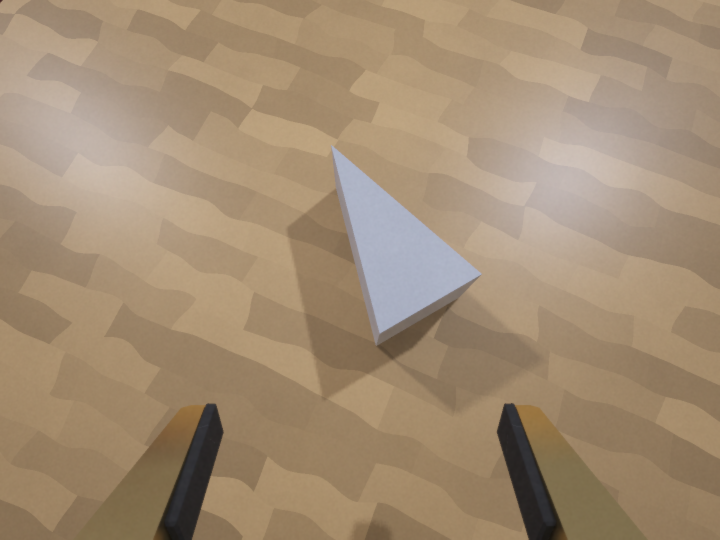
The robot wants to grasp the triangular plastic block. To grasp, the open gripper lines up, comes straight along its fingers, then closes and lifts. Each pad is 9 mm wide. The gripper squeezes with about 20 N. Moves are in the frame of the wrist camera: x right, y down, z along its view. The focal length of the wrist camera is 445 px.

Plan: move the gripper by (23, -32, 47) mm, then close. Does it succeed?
Yes

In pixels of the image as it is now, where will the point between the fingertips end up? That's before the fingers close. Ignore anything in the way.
(432, 266)
